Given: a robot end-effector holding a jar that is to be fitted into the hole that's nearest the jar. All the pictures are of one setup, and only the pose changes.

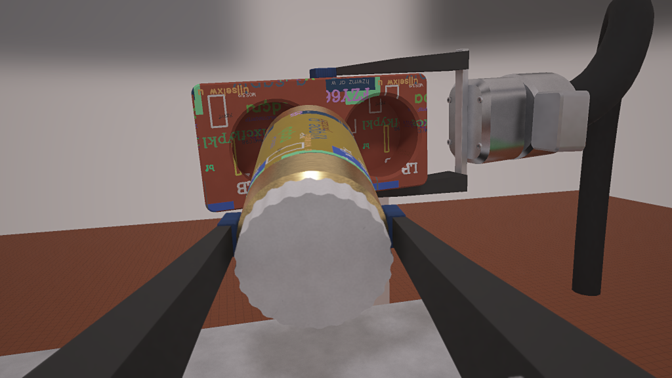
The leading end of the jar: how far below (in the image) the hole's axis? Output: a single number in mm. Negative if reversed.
-1.1
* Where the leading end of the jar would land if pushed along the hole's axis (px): [296, 144]
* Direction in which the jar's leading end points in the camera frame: [-0.07, -0.39, 0.92]

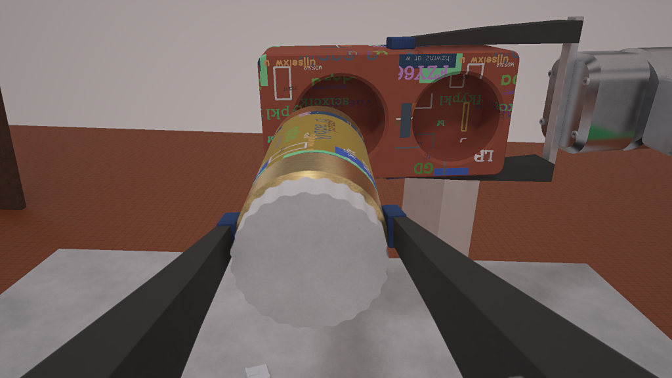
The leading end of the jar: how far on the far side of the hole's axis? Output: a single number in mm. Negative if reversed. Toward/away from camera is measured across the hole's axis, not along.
7.0
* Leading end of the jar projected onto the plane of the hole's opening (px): [317, 140]
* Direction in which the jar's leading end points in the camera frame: [-0.01, -0.38, 0.92]

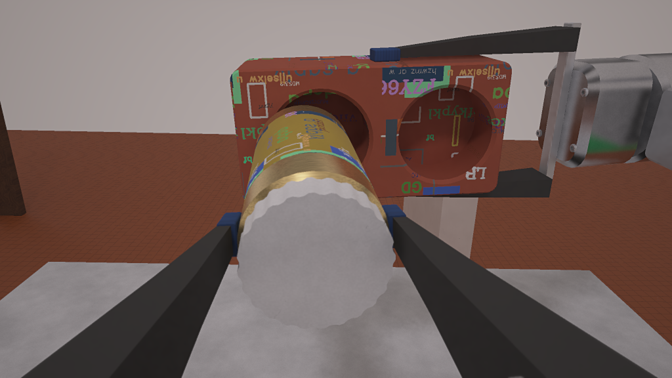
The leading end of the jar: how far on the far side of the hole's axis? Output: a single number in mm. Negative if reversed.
3.9
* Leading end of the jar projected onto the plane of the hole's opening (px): [303, 149]
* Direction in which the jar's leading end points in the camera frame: [-0.11, -0.38, 0.92]

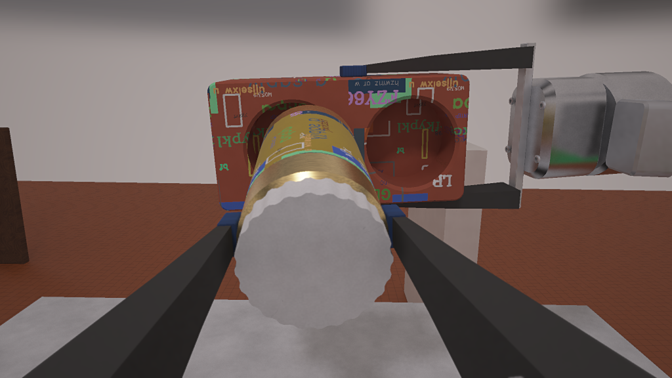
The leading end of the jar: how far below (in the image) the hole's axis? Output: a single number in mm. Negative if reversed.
-2.4
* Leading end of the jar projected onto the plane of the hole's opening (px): [309, 145]
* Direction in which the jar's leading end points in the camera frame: [-0.07, -0.39, 0.92]

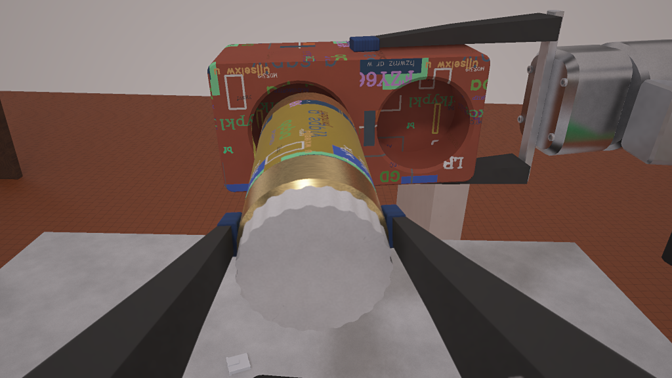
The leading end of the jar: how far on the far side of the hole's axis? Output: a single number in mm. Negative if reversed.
0.4
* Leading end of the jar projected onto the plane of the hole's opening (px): [308, 132]
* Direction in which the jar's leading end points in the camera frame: [-0.07, -0.46, 0.88]

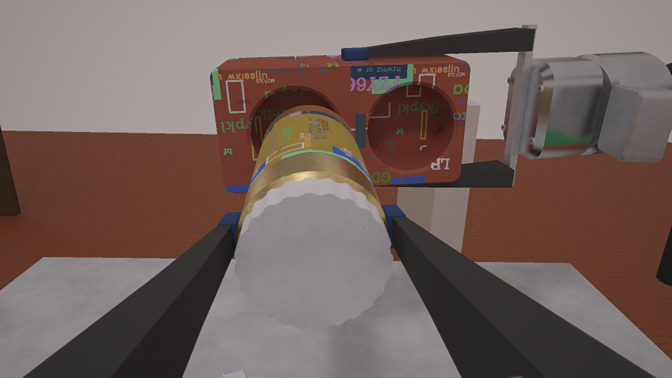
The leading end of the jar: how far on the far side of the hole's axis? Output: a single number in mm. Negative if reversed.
2.6
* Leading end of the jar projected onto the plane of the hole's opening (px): [308, 138]
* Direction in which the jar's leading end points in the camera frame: [-0.07, -0.39, 0.92]

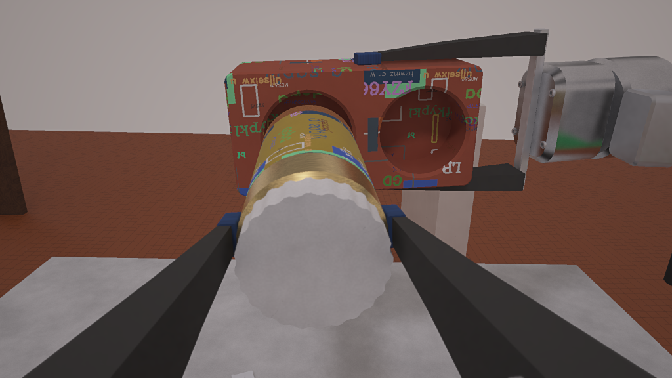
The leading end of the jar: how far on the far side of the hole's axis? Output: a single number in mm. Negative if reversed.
0.0
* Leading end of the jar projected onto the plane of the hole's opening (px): [308, 138]
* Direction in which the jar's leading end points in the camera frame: [-0.07, -0.39, 0.92]
